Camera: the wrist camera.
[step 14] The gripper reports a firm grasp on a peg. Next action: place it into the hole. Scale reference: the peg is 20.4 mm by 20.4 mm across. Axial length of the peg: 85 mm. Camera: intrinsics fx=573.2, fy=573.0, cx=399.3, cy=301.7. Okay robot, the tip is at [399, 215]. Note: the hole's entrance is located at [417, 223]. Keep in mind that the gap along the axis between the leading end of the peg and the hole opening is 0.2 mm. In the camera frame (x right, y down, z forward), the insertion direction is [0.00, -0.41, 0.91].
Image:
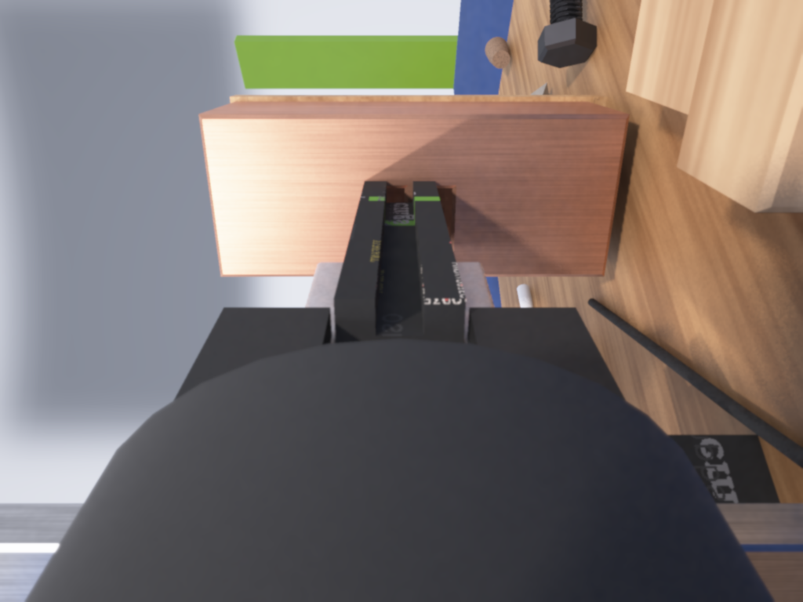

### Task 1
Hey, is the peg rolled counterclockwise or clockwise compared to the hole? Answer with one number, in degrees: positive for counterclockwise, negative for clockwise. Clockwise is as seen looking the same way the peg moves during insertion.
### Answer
0
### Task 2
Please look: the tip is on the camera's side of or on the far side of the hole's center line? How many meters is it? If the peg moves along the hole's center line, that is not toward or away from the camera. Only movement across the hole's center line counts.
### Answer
Camera's side, 0.0027 m
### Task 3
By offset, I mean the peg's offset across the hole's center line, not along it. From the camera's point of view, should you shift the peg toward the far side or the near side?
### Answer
The far side
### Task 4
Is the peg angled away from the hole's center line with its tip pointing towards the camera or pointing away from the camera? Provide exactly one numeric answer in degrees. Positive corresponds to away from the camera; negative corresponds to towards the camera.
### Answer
0
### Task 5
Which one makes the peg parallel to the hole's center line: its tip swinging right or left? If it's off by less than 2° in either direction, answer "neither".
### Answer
neither
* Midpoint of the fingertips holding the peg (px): [399, 279]
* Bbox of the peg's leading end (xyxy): [364, 181, 434, 248]
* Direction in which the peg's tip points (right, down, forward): [0.00, -0.41, 0.91]
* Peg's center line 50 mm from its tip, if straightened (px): [399, 277]
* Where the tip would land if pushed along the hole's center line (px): [399, 215]
